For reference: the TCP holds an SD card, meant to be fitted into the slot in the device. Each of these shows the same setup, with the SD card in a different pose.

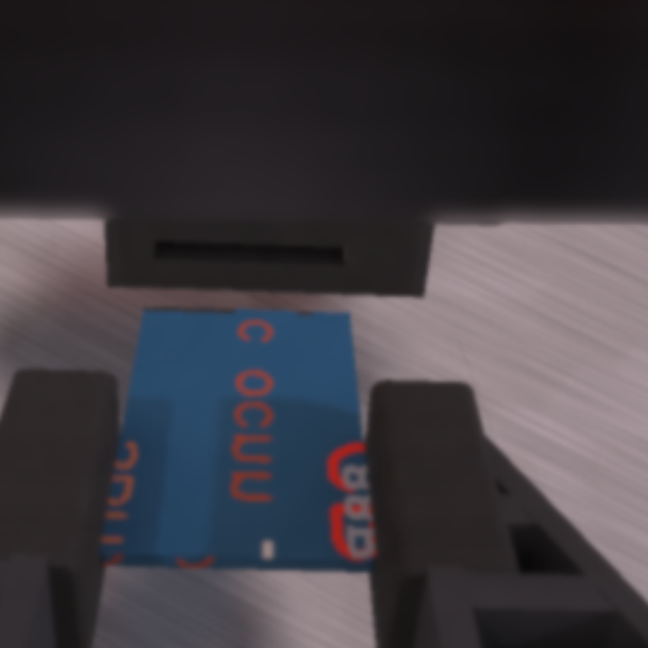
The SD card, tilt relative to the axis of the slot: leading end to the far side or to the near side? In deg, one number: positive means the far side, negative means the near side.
0.0

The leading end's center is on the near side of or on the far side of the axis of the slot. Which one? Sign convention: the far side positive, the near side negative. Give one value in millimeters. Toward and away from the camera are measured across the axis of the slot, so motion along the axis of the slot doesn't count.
0

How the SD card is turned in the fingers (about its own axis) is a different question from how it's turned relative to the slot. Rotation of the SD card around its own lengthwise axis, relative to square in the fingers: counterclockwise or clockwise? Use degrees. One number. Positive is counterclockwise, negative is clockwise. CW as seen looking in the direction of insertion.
0.0

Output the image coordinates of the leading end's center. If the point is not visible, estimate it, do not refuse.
[247, 315]

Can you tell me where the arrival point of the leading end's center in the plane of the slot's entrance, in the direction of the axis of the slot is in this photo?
[249, 253]

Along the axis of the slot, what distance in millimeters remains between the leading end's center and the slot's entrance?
12 mm

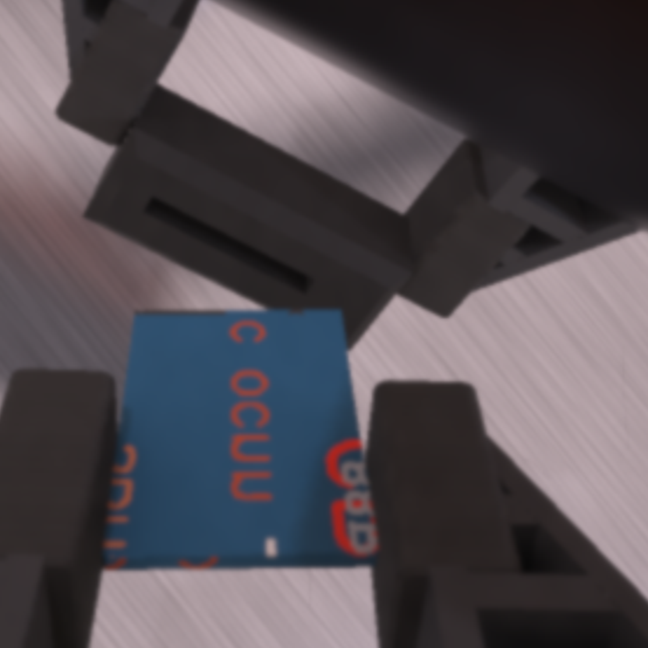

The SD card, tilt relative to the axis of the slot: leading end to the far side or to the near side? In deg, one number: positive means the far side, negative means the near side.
-0.2

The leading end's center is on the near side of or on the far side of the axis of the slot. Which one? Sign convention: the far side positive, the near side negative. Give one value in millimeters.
-2

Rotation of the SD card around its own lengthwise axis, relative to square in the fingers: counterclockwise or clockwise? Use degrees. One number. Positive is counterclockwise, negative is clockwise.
0.0

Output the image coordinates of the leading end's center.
[238, 315]

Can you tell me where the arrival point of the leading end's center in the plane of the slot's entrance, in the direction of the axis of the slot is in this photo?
[251, 237]

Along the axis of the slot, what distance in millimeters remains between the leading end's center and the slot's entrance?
16 mm

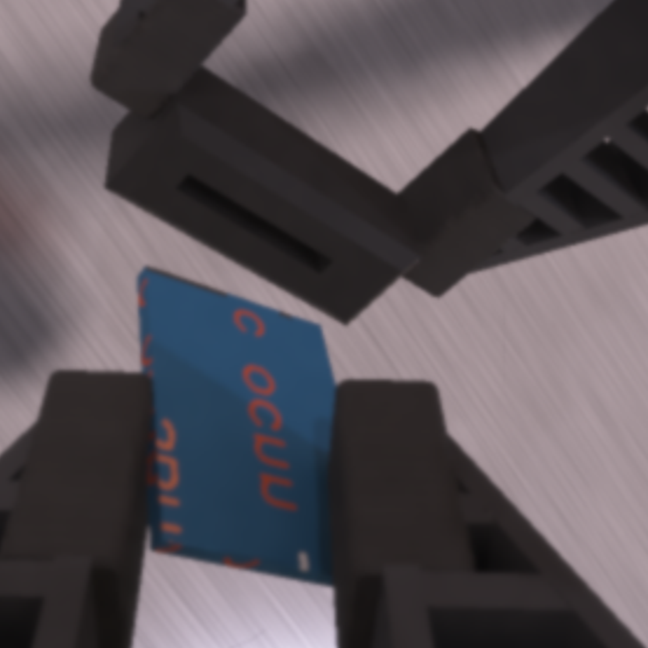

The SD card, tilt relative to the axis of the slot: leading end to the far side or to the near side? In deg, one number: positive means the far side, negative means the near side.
-4.1

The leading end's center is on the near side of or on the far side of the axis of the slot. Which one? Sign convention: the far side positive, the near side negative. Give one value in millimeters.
-3

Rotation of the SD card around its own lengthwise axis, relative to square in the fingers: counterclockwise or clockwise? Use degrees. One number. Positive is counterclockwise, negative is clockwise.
-31.2

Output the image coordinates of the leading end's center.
[232, 300]

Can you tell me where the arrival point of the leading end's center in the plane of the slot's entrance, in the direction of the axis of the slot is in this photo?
[228, 210]

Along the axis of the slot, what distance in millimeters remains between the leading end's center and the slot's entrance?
17 mm

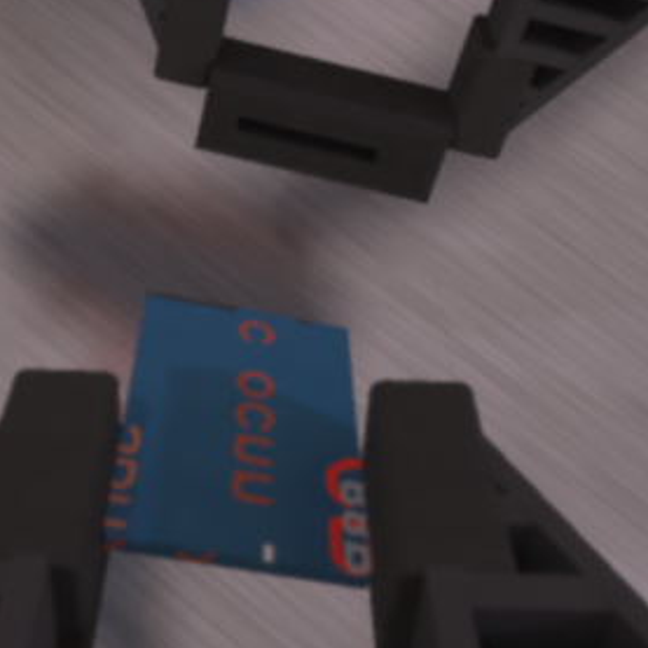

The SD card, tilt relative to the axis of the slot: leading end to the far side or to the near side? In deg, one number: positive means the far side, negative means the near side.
-0.4

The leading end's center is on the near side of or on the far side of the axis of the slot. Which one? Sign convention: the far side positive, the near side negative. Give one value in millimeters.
-7

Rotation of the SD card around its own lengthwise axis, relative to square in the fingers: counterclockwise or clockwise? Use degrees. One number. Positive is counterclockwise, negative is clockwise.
-11.3

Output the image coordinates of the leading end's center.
[246, 315]

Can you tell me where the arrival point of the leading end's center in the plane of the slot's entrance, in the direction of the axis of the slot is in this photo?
[283, 100]

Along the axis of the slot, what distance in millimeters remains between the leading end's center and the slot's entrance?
54 mm

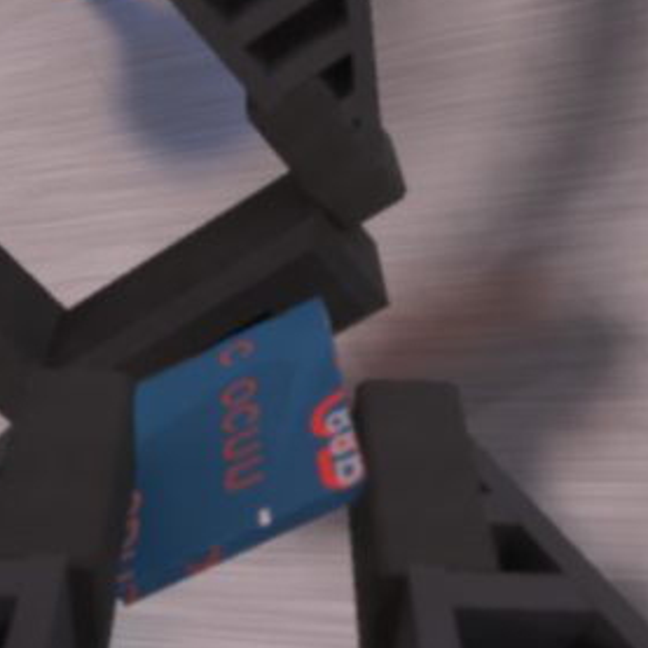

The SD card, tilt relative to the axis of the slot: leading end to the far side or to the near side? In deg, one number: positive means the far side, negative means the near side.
8.9

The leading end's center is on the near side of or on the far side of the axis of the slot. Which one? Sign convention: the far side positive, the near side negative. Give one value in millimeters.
-6

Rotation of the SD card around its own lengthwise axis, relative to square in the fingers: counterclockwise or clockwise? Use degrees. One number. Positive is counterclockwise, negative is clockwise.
28.0

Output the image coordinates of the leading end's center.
[230, 345]

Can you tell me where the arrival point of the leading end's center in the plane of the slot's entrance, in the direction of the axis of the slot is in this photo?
[231, 327]

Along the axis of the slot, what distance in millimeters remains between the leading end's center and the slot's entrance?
3 mm

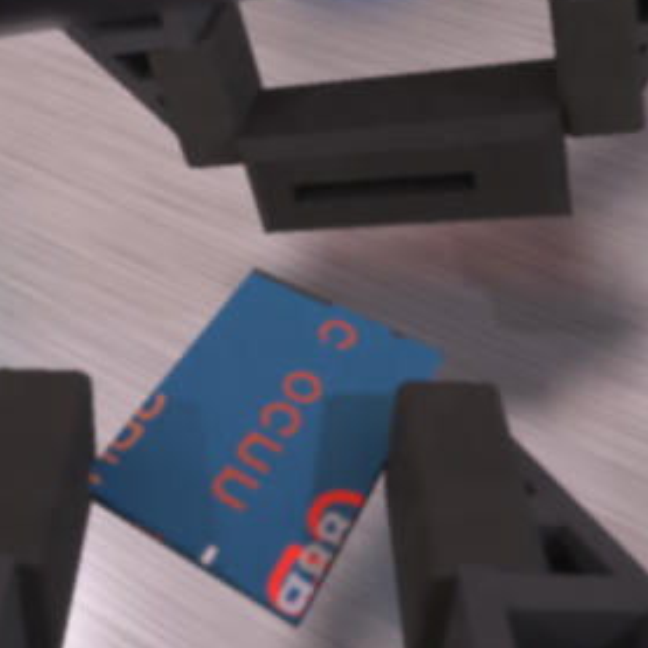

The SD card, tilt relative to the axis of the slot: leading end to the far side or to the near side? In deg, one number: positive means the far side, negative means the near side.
-7.4

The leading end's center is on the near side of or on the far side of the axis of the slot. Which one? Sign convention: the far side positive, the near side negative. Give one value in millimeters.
2

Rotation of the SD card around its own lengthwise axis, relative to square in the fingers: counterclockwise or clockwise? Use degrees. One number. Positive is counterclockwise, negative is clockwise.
2.9

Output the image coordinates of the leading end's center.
[345, 312]

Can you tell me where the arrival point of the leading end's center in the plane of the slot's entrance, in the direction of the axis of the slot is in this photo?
[370, 195]

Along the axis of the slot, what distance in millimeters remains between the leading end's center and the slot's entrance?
22 mm

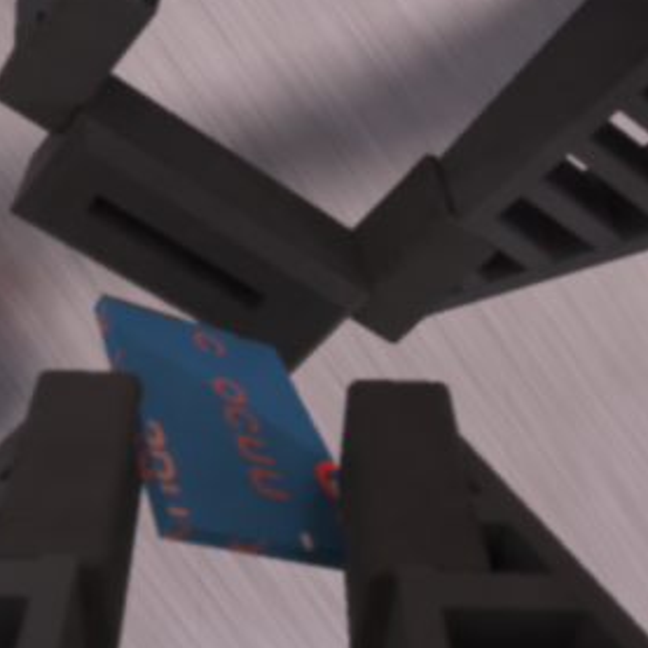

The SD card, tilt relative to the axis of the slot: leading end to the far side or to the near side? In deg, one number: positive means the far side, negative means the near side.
2.4

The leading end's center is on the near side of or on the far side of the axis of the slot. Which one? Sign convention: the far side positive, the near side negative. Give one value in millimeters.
6

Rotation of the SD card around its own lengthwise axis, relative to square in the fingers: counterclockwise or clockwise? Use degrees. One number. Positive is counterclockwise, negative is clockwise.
-31.0

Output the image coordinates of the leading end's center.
[188, 327]

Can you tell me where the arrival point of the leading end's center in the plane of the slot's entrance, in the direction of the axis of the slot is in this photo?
[190, 295]

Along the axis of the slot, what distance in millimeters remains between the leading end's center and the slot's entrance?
6 mm

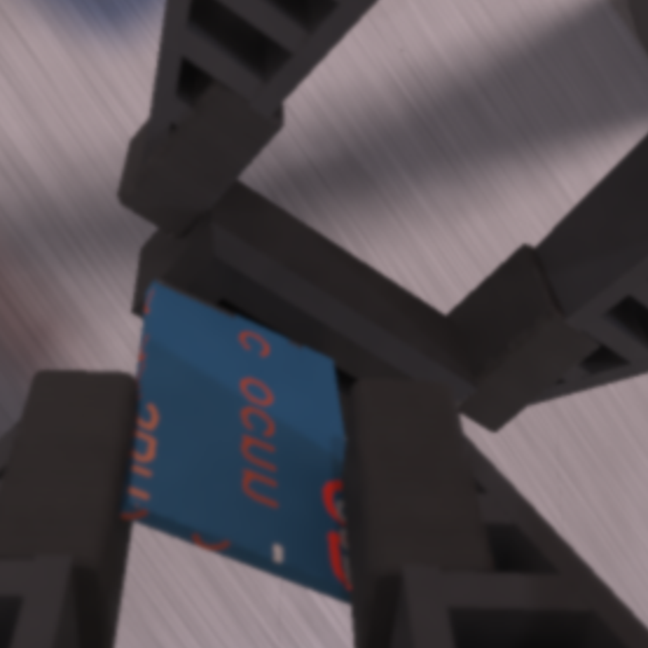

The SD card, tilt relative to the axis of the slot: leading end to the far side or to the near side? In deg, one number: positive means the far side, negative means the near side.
1.0

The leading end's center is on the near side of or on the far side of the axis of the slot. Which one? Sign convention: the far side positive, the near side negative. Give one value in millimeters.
-6

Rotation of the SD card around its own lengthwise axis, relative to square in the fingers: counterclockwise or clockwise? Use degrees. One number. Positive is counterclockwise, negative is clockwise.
-28.5

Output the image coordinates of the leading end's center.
[241, 325]

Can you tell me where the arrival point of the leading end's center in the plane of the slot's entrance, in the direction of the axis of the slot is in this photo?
[241, 316]

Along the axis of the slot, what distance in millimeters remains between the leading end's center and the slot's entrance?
2 mm
